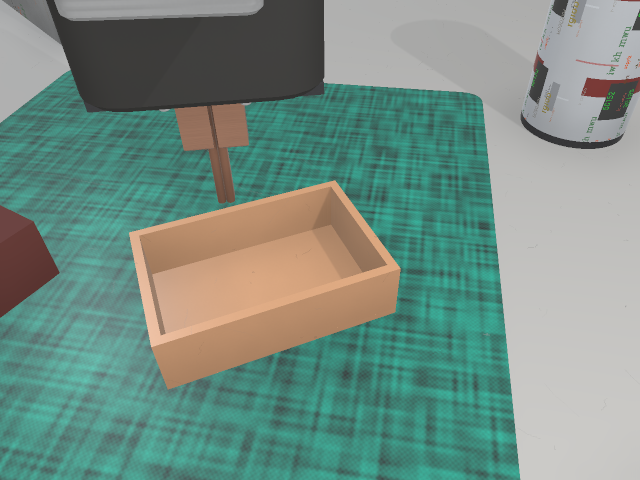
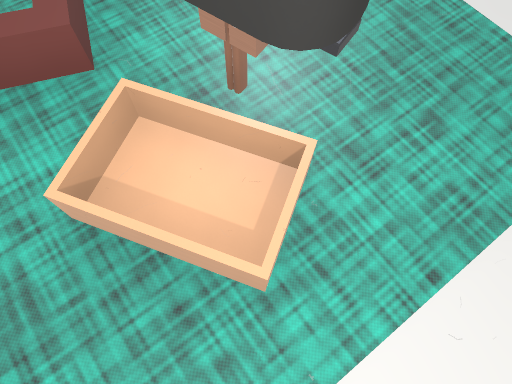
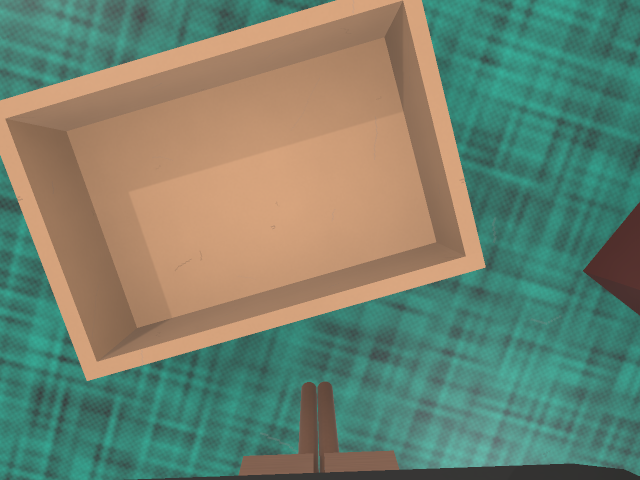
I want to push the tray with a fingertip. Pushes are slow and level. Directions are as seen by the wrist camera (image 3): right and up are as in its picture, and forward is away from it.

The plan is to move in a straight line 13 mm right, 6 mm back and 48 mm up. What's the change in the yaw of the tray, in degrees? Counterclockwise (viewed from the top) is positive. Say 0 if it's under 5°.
20
